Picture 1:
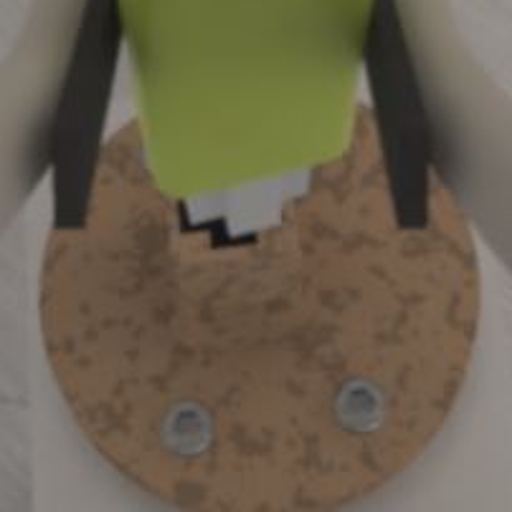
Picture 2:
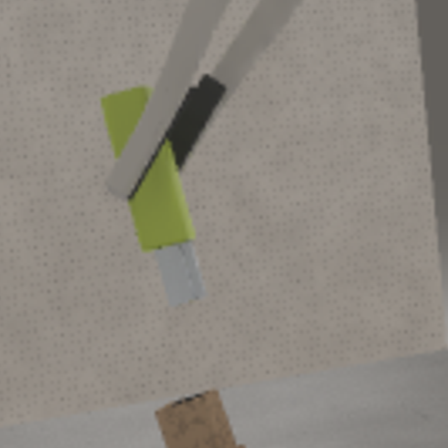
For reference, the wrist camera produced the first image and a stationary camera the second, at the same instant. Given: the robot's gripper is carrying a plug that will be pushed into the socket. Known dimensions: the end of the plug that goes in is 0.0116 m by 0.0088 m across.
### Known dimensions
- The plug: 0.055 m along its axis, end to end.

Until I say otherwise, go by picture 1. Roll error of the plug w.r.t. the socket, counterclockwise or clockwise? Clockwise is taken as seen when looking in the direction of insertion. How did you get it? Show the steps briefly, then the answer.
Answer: Across its tip, its midline runs from [183, 193] to [297, 163]
Matched to the socket, that would run from [181, 184] to [299, 172]
So it's rolled about 9° counterclockwise
Final answer: counterclockwise
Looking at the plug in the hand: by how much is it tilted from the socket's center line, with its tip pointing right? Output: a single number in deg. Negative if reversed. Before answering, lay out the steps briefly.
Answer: Tip at [240, 178]
30 mm back along its center line: [240, 43]
If it were straight, that would be at [220, 34]
The difference has a component of 18.7 px right
At about 12.37 px/mm, that's 18.7 / 12.37 = 1.5 mm
Its tail end leans asin(1.5 / 30) = 3° that way, so its tip points left
Final answer: -3
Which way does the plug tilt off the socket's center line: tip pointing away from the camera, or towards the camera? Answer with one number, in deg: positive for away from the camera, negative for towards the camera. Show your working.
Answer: If it were straight, the plug would be seen about 23° from end-on
It's seen about 21° from end-on
Its tail end leans 23 - 21 = 2° towards the camera, so its tip points away from the camera
Final answer: +2
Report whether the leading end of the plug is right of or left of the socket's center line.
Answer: right
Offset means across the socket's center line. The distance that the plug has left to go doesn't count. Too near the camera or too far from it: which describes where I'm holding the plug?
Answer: Too near the camera.
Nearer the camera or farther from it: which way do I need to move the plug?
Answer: Farther from it.
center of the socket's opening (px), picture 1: [229, 199]
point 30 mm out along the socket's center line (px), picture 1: [210, 82]
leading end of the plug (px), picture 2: [185, 302]
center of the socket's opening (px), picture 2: [186, 400]
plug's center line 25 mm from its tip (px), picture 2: [158, 207]
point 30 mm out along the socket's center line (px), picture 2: [148, 287]
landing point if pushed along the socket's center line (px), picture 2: [215, 390]
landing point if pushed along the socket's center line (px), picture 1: [252, 260]
